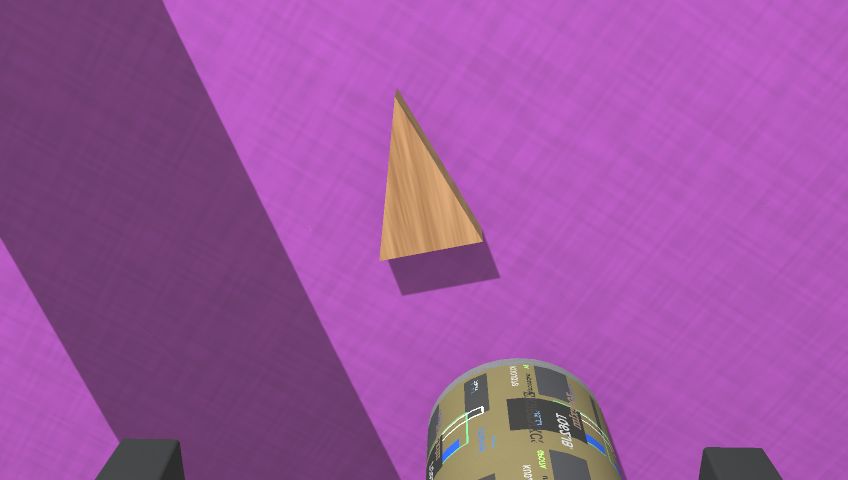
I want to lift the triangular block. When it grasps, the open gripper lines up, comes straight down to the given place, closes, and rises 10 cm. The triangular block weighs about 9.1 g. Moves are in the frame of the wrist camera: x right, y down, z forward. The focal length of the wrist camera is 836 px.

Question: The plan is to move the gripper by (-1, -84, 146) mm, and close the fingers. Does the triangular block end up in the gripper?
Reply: Yes.

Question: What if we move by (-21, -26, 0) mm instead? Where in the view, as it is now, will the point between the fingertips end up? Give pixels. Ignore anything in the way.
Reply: (314, 308)

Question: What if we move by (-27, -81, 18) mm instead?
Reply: (293, 15)
